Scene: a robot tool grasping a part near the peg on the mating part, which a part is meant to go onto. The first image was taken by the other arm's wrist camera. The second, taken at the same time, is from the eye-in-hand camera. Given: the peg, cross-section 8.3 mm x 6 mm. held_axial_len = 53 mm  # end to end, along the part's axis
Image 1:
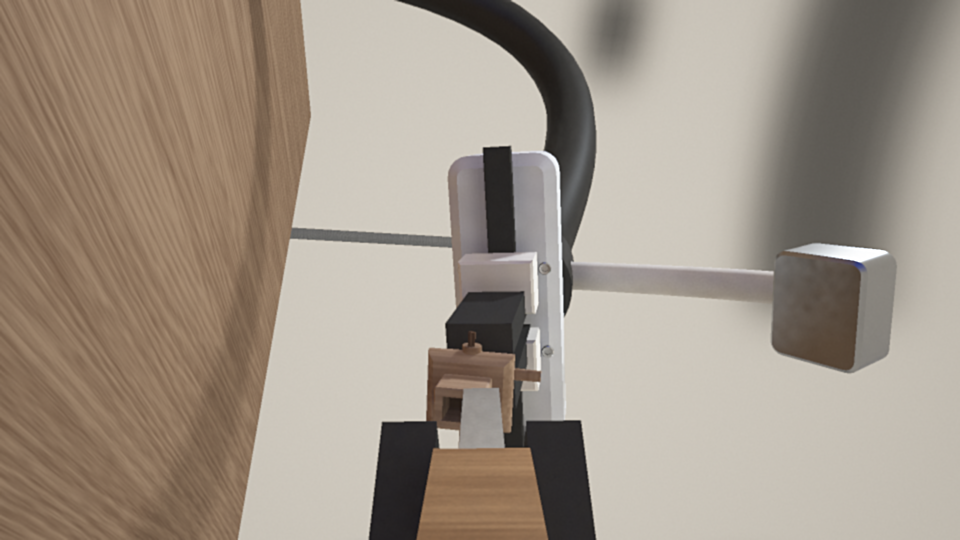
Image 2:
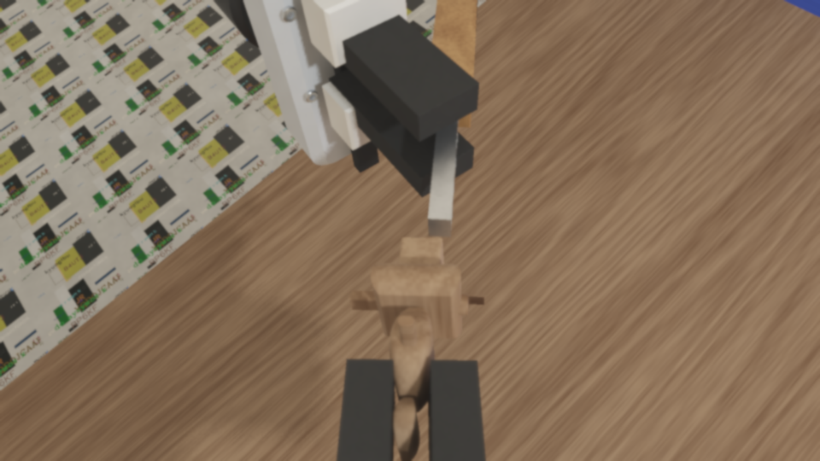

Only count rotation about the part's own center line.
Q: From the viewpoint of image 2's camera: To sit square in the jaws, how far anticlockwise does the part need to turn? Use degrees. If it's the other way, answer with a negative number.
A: -5.0
